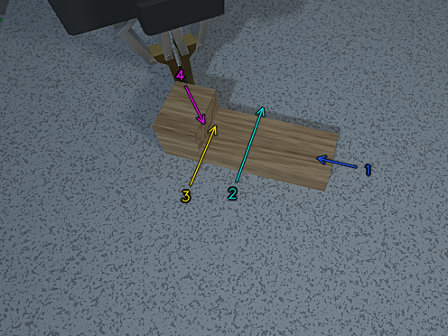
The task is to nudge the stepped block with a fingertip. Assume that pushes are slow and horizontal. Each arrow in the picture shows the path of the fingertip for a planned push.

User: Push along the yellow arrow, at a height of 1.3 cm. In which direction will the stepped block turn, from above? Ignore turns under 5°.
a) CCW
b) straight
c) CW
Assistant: c
